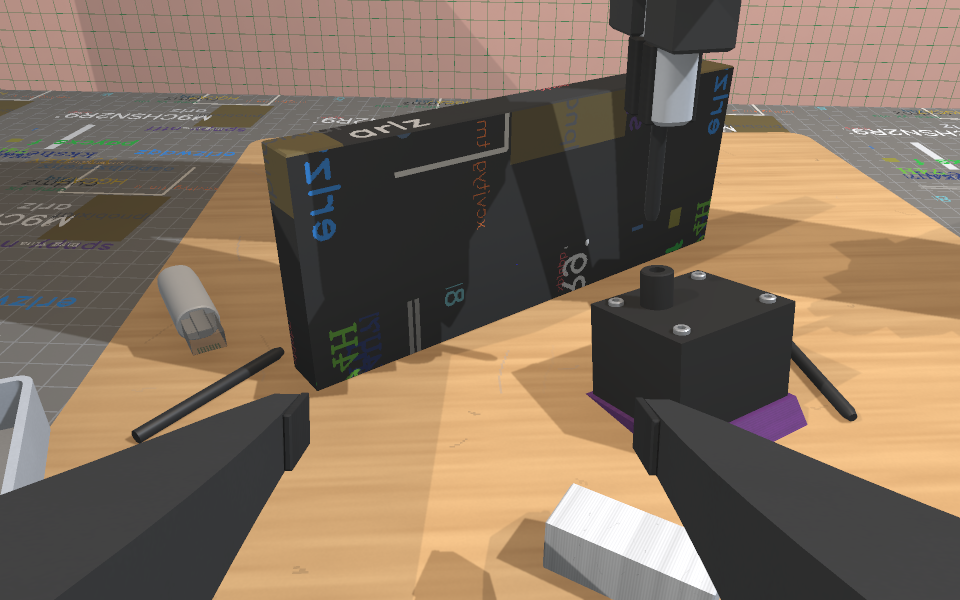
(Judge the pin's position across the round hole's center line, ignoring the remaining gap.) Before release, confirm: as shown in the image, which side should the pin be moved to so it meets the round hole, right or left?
Right
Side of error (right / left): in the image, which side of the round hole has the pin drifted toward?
Left
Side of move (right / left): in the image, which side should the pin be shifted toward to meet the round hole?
Right
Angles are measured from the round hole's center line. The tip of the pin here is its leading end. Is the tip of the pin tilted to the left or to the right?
The tip is tilted to the left.
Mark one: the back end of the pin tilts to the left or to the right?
right
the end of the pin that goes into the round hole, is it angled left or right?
left
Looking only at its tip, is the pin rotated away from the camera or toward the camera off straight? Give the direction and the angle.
Away from the camera, 6°
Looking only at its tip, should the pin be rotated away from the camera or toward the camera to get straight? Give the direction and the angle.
Toward the camera, 6°
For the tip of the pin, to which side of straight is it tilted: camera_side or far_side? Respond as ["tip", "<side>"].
["tip", "far_side"]
